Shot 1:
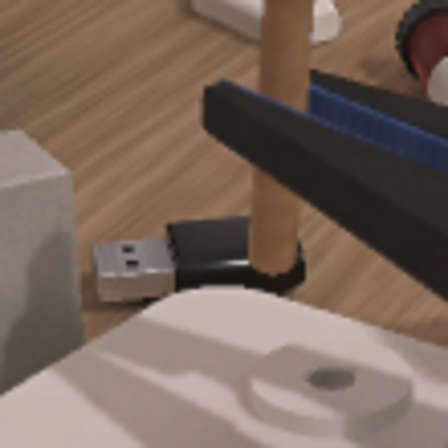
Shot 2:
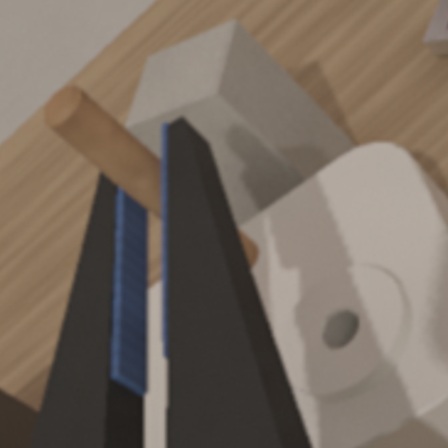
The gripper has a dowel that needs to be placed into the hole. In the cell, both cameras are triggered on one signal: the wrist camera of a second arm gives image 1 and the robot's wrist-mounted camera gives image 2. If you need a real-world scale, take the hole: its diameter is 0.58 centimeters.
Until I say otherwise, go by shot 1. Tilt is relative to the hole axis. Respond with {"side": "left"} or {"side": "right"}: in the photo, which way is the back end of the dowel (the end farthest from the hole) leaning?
{"side": "right"}
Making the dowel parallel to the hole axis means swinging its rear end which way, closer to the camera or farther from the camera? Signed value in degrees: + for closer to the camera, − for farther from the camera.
-1
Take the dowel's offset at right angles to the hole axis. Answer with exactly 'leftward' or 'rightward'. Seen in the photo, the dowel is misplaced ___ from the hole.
leftward
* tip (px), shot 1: (271, 265)
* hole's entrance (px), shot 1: (331, 376)
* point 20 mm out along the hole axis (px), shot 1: (332, 222)
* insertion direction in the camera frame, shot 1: [0.03, 0.86, 0.52]
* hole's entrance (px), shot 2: (339, 328)
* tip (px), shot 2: (244, 261)
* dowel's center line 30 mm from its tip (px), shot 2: (94, 133)
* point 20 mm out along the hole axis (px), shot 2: (251, 254)
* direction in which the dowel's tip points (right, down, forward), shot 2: [0.61, 0.61, 0.50]
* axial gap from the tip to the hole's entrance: 14.6 mm
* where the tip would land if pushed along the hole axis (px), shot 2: (306, 312)
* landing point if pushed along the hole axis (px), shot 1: (272, 376)
